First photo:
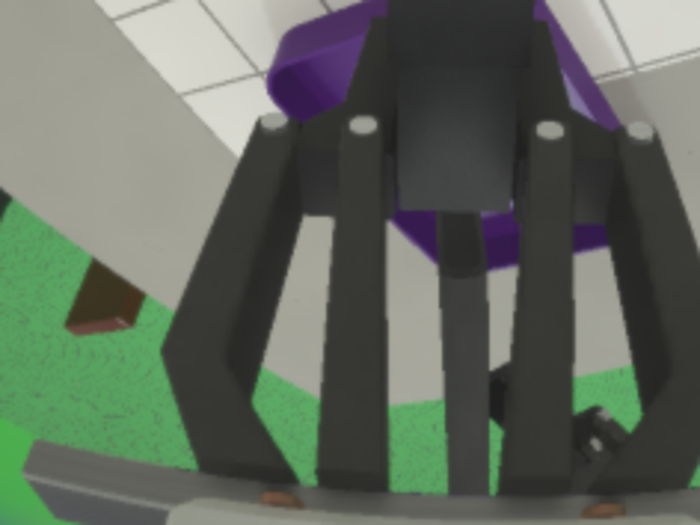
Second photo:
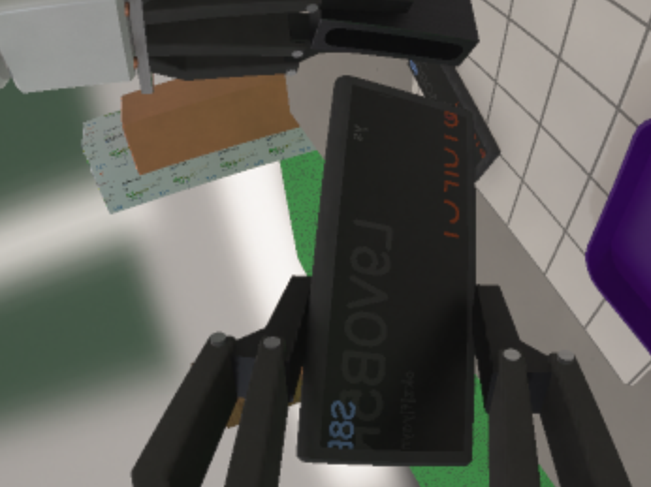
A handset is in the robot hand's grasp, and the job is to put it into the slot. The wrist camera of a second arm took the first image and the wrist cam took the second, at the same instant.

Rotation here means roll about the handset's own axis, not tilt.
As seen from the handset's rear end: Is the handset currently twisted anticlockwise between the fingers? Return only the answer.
No
